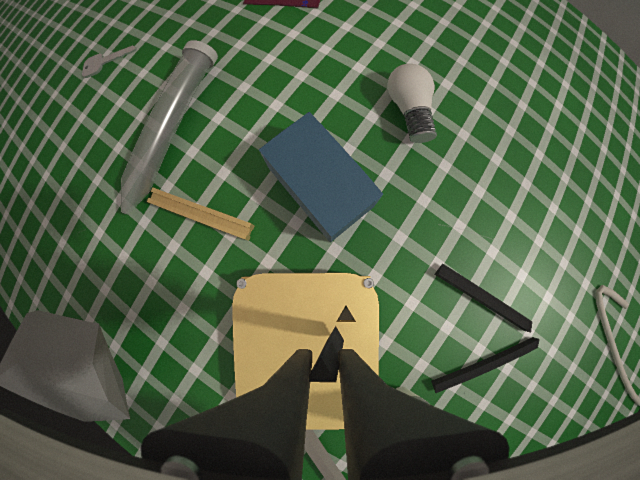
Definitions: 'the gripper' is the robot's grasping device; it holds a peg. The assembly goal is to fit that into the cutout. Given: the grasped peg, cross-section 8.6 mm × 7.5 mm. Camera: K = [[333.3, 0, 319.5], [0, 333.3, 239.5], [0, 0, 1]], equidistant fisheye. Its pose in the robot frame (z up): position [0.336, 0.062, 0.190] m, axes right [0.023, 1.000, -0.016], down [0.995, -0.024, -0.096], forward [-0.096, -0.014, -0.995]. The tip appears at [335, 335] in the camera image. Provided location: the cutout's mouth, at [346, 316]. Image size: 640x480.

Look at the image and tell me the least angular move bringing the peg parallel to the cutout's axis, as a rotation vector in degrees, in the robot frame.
[-5, 3, 0]
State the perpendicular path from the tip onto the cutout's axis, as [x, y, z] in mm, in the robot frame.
[-8.6, 5.8, 0.0]
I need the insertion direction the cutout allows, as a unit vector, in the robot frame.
[0.00, 0.00, -1.00]
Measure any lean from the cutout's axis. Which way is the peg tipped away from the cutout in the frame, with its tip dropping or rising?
dropping
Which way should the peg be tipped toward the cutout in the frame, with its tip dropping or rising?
rising
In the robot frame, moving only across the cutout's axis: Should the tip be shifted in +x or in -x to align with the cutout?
-x
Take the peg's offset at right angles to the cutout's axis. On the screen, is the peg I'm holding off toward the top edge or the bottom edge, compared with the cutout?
bottom
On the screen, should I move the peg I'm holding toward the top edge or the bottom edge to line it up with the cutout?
top
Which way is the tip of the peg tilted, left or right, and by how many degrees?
Right, 5 degrees
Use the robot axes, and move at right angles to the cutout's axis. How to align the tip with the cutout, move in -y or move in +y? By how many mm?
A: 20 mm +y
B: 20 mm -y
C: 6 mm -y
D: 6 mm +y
D
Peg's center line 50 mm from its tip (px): [328, 355]
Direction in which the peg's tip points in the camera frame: [0.10, 0.14, 0.99]
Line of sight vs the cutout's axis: 8 deg
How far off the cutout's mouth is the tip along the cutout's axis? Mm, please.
Unclear from nearly end-on: about 0 to 16 mm. A side view would help.
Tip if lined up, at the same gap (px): [346, 318]
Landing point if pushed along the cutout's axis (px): [335, 332]
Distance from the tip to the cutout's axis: 10 mm
